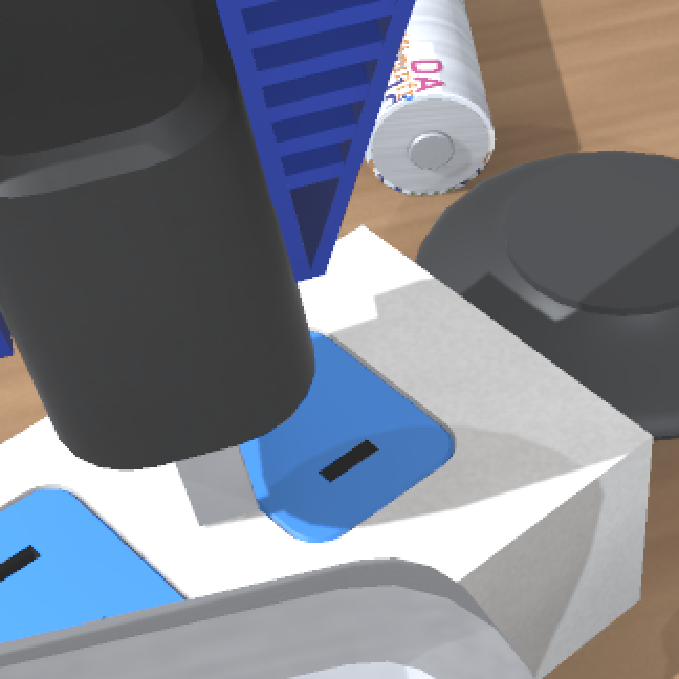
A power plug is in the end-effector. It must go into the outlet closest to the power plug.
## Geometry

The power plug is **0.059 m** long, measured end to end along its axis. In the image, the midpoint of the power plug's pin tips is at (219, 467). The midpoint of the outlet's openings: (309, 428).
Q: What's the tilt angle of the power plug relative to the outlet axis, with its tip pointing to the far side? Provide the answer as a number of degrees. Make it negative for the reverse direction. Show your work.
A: Tip at (219, 467)
50 mm back along its center line: (96, 124)
If it were straight, that would be at (164, 84)
The difference has a component of 28.1 px to the near side
At about 7.08 px/mm, that's 28.1 / 7.08 = 4.0 mm
Its upper end leans asin(4.0 / 50) = 5° that way, so its tip points to the far side
So: 5

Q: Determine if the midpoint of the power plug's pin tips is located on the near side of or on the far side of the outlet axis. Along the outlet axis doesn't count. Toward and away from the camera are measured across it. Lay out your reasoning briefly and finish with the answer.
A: Tip at (219, 467), outlet at (309, 428)
Gap along the axis ≈ 1.0 mm
Pushed straight in, it lands at (220, 473)
Its miss has a component of 33.1 px to the near side
Scale that way ≈ 6.94 px/mm
Offset = 33.1 / 6.94 = 4.8 mm
So: near side

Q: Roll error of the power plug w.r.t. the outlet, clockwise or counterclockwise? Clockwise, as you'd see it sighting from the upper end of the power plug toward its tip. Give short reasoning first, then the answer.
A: Across its tip, its midline runs from (190, 474) to (249, 459)
Matched to the outlet, that would run from (196, 485) to (242, 448)
So it's rolled about 30° clockwise
So: clockwise

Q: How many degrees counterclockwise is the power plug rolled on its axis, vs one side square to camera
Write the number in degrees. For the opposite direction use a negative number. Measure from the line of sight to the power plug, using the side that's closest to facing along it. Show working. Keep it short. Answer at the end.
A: Across its tip, its midline runs from (190, 474) to (249, 459)
Square to the camera, that would run from (190, 477) to (248, 456)
So it's rolled about 7° clockwise
So: -7

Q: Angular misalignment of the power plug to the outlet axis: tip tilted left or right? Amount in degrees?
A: right, 7°

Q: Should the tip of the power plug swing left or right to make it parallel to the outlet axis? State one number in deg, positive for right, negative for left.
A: -7
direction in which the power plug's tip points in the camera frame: [0.10, 0.63, 0.77]
